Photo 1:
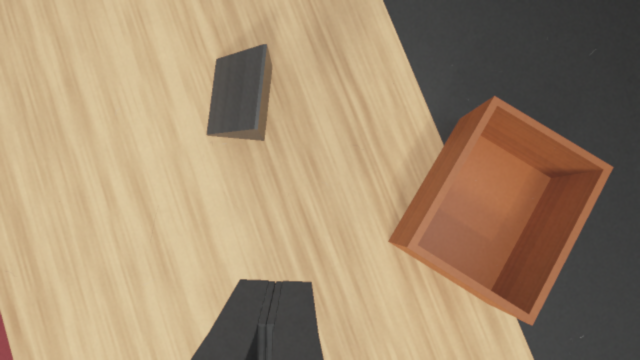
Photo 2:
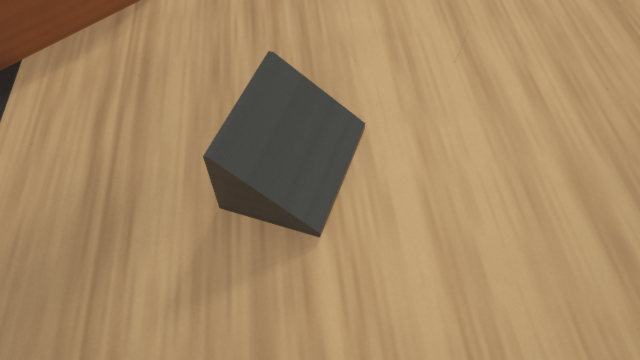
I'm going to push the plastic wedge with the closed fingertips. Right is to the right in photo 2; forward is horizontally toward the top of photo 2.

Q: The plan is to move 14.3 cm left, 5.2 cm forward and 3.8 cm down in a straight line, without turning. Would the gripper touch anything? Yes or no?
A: No
